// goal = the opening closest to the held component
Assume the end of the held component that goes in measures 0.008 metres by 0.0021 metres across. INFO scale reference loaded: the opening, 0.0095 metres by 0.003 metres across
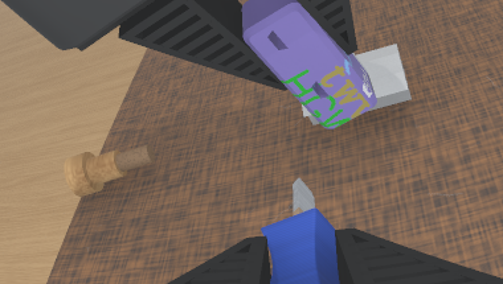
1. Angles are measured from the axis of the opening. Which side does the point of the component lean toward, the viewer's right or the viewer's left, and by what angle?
The viewer's right, 4°
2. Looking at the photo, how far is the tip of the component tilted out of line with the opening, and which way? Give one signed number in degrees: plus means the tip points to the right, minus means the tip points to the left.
4°
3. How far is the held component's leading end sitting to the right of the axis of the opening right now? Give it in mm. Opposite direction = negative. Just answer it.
1.5
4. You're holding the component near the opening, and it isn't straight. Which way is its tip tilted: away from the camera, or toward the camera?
away
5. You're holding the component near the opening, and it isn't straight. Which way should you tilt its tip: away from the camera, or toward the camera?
toward
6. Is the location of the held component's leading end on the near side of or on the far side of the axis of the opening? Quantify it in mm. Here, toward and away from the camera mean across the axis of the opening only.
2.5 mm to the near side
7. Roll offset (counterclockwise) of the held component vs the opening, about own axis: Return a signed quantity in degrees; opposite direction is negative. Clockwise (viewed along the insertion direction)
-3
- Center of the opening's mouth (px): (276, 41)
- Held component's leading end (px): (302, 185)
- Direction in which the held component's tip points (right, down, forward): [-0.02, -0.47, 0.88]
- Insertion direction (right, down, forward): [-0.11, -0.54, 0.84]
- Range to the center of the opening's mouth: 18.9 cm
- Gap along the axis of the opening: 64.5 mm
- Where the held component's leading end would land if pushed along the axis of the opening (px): (280, 35)
